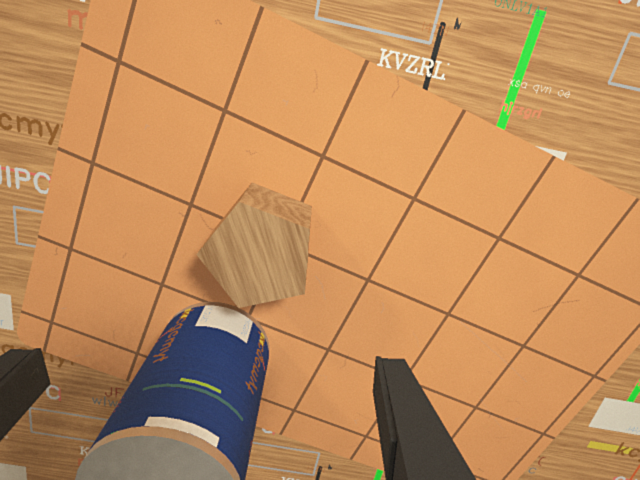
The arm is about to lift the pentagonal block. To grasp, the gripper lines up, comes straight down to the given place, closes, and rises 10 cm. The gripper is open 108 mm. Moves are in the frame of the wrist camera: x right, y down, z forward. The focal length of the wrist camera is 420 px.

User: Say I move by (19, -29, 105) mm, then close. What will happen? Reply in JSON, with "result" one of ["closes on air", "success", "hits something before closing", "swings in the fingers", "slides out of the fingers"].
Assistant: {"result": "success"}

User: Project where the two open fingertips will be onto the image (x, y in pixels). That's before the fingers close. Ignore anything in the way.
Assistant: (197, 261) and (384, 266)

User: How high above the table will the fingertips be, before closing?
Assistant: 21 mm
